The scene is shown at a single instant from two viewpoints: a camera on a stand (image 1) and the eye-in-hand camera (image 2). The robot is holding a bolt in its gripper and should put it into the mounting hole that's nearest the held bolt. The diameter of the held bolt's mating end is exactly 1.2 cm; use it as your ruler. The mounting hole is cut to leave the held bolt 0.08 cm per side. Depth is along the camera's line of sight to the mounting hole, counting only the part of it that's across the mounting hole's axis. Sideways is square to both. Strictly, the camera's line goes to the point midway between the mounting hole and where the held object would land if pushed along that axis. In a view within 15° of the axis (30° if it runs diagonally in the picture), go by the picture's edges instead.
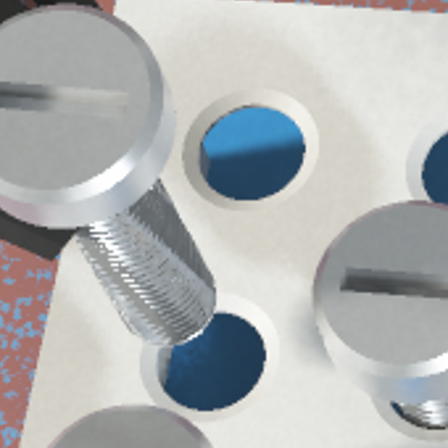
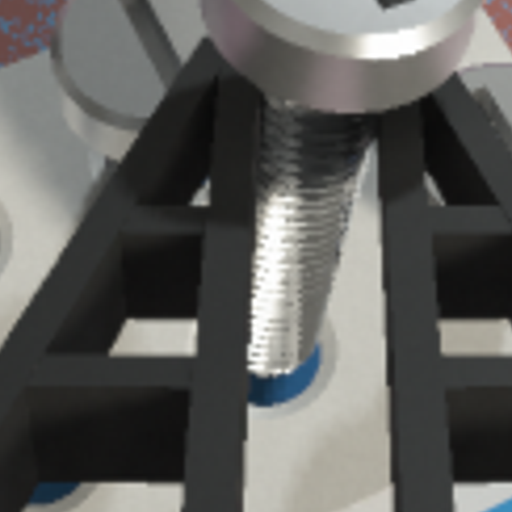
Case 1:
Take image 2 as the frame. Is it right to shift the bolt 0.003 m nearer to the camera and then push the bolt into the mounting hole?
Not yet. That move goes the wrong way. Tilt the bolt's tail end 4.6 deg to the left and 4.5 deg nearer to the camera, pivoting on its tip. Move the bolt 0.003 m further from the camera. Then slide it straight in.
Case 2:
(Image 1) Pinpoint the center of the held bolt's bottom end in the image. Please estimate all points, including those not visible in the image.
(169, 301)
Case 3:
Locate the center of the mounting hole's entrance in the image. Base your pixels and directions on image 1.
(209, 357)
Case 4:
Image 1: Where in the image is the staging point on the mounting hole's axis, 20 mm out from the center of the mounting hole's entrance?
(177, 286)
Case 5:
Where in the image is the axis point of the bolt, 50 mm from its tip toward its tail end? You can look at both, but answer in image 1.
(84, 151)
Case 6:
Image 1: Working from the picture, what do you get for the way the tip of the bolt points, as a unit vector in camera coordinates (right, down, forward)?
[0.07, 0.39, 0.92]
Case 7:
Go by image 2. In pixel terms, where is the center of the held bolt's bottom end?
(264, 328)
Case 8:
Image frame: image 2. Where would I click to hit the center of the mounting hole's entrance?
(262, 349)
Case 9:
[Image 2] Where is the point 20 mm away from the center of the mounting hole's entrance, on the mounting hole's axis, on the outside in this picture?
(265, 273)
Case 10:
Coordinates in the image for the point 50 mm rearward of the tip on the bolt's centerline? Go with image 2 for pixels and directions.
(326, 49)
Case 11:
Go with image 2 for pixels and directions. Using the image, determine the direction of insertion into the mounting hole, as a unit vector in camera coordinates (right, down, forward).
[-0.05, 0.53, 0.85]
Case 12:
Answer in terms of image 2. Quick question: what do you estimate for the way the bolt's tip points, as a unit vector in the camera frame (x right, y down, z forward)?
[-0.13, 0.58, 0.80]
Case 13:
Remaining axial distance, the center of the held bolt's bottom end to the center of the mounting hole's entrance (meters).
0.013 m
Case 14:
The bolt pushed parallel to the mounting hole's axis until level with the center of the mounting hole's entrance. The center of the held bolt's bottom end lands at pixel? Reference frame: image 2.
(262, 373)
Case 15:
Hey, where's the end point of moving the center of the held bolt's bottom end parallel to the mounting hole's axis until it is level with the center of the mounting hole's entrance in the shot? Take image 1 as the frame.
(189, 345)
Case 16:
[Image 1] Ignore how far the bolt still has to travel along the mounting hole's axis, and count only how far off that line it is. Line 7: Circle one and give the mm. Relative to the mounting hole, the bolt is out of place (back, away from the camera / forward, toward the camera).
Back, away from the camera, 3 mm
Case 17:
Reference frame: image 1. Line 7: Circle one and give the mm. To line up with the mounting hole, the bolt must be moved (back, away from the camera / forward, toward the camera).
Forward, toward the camera, 3 mm
